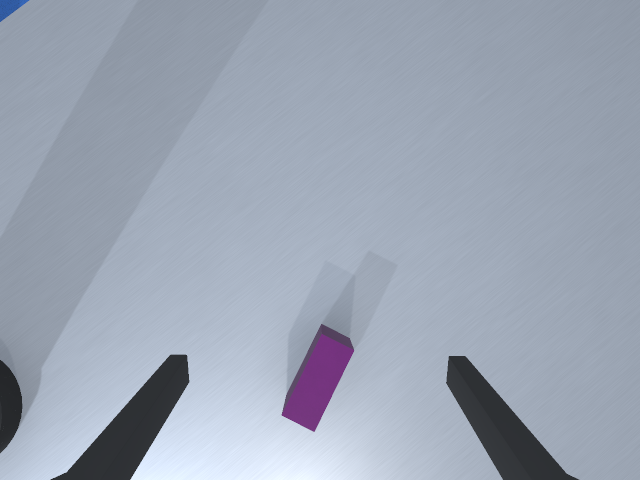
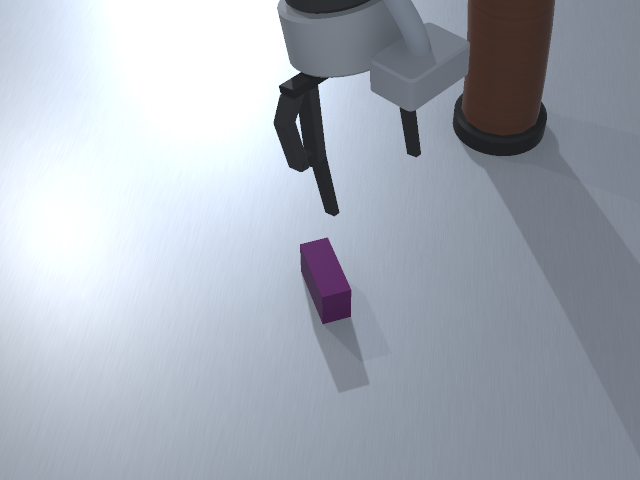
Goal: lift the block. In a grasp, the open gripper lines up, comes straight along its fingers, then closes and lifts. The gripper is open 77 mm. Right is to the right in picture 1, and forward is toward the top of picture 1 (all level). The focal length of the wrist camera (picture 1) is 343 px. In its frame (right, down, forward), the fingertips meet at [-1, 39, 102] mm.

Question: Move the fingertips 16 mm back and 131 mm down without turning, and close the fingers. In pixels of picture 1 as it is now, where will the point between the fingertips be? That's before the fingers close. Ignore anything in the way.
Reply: [318, 330]

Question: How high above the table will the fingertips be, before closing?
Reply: 35 mm

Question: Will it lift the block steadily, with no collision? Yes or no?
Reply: No
